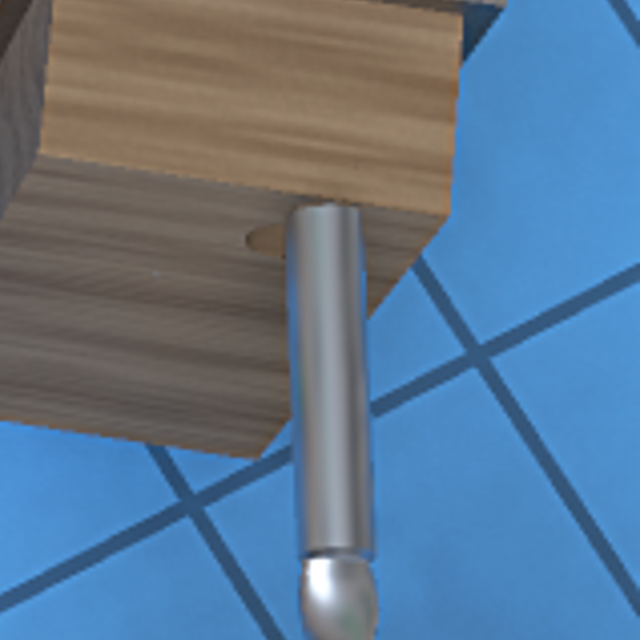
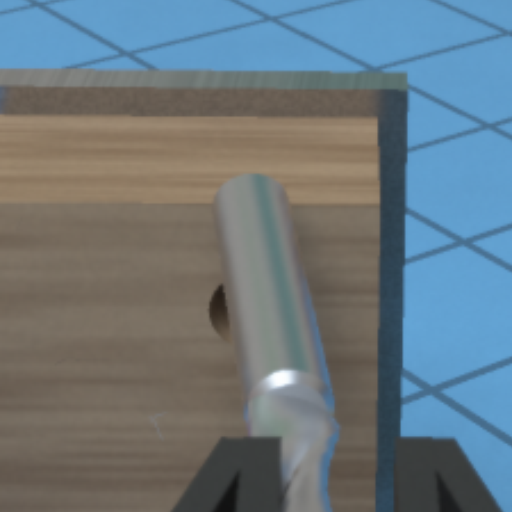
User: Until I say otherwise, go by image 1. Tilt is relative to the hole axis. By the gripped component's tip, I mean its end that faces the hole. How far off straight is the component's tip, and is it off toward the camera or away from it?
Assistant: 6°, toward the camera
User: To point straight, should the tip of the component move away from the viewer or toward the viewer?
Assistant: away
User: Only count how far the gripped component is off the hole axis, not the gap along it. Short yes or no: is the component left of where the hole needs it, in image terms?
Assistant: No
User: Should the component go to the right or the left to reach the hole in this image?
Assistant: The left
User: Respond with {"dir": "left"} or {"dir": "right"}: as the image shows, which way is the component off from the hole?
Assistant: {"dir": "right"}
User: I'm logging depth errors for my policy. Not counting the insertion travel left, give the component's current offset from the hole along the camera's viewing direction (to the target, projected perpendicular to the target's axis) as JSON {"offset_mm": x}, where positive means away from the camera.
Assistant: {"offset_mm": -10.9}
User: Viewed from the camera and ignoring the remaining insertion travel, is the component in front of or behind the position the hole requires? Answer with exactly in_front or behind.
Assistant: in_front
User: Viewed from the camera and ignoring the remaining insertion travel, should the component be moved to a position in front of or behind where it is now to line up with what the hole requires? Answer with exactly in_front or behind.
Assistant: behind
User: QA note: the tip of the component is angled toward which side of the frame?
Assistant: Left
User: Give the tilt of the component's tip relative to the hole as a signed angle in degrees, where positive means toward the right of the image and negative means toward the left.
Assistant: -6°
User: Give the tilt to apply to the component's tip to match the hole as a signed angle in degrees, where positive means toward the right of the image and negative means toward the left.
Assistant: +6°
